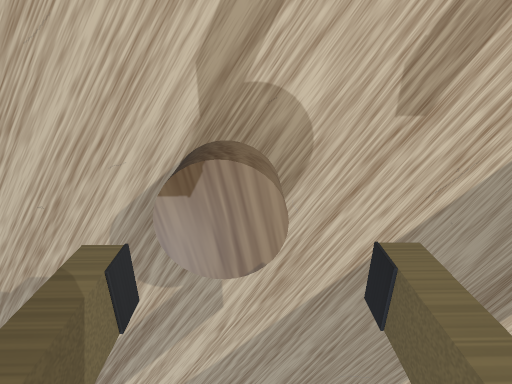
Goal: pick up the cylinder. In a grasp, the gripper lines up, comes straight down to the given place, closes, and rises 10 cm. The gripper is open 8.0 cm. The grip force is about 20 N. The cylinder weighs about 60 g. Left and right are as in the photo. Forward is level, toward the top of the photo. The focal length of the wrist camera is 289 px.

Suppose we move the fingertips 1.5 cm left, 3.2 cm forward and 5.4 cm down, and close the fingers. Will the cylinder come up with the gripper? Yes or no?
No

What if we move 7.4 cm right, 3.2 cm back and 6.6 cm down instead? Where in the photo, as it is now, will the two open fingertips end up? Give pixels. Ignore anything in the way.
[309, 245] and [441, 243]

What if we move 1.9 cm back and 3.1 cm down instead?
[166, 263] and [337, 261]
